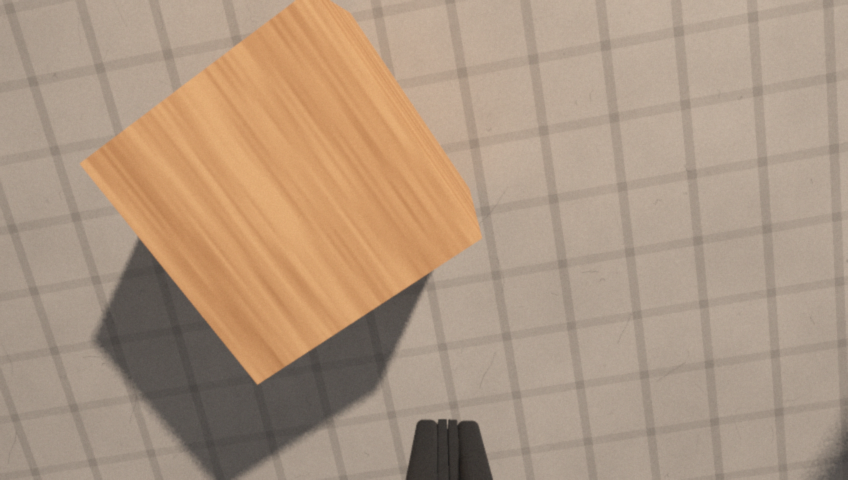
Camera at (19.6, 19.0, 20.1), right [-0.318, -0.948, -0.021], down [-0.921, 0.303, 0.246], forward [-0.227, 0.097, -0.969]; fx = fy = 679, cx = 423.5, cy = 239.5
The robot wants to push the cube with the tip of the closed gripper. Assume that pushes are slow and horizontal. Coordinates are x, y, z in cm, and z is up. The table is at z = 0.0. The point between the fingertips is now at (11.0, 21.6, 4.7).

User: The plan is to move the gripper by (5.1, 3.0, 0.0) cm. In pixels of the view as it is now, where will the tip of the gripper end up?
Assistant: (262, 285)

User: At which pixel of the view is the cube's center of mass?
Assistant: (308, 178)

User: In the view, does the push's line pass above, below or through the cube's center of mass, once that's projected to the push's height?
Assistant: Below it

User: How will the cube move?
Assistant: It slides, and turns clockwise by about 25° (seen from above).

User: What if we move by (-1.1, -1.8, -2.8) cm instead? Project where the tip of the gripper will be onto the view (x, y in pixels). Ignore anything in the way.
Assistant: (515, 399)
